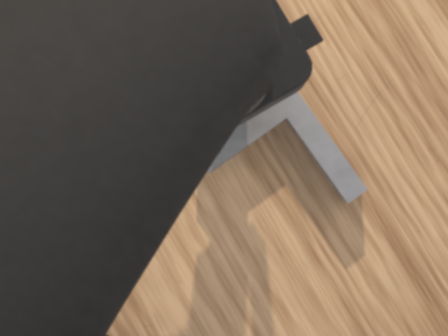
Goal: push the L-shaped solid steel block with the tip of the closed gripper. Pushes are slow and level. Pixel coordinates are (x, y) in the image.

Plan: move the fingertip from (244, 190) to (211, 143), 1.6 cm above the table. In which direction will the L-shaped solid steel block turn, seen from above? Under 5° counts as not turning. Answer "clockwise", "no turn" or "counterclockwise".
clockwise

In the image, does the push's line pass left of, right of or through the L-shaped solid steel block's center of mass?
Left of it

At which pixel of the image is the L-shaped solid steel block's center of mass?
(285, 140)

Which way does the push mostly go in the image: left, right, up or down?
up
